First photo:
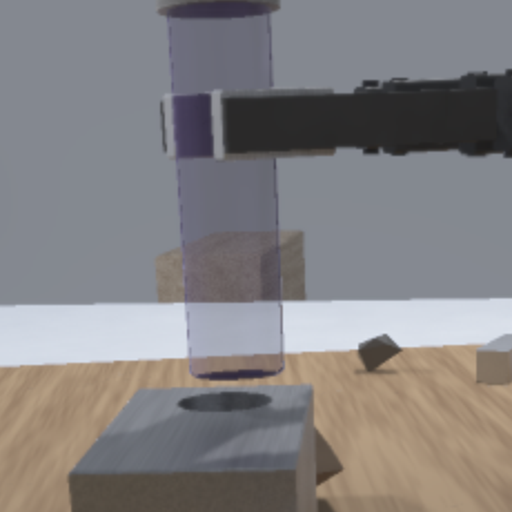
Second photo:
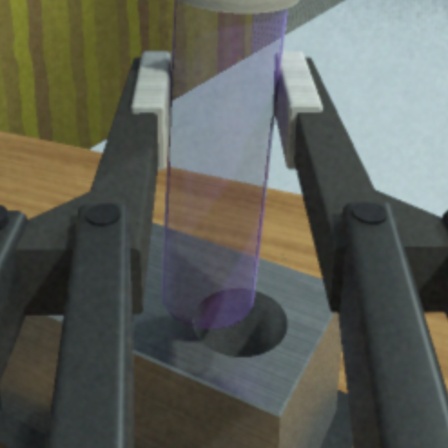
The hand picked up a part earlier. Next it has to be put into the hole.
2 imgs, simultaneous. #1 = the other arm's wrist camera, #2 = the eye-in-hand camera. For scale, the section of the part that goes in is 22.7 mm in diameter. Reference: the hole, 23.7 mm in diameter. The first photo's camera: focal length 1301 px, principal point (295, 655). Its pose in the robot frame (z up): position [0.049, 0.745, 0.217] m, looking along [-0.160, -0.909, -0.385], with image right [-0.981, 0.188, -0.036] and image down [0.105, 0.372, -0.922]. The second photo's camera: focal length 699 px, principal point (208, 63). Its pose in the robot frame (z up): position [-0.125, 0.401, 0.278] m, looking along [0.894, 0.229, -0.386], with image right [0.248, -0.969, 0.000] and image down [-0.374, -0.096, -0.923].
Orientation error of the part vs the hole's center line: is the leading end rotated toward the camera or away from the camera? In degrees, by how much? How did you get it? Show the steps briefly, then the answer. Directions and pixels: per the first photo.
If it were straight, the part would be seen about 80° from end-on
It's seen about 83° from end-on
Its top leans 83 - 80 = 3° away from the camera, so its leading end points toward the camera
So: Toward, 3°
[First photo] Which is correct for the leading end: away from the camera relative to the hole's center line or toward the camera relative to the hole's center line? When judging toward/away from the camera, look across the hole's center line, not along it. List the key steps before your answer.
The first photo: leading end at (237, 375), hole at (224, 401)
The second photo: leading end at (207, 297), hole at (240, 320)
Let g be the gap along the axis, d the offset away from the first photo's camera, and s the offset to the right in the first photo
s ≈ 3.4 mm
In the first photo it looks 6.1 mm out along the axis: 0.98 g + 0.2 d = 6.1
In the second photo it looks -8.1 mm across the axis (right is positive): 0.95 d - 0.32 s = -8.1
Solving: g = 7.7 mm, d = -7.4 mm
So: Toward
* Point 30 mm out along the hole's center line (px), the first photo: (217, 275)
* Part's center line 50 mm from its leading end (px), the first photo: (225, 151)
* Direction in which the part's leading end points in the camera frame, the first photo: [0.04, 0.95, 0.32]
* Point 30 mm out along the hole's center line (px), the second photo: (242, 220)
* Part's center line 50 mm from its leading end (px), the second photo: (221, 117)
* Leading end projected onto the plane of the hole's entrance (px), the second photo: (207, 321)
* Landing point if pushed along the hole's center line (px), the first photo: (239, 407)
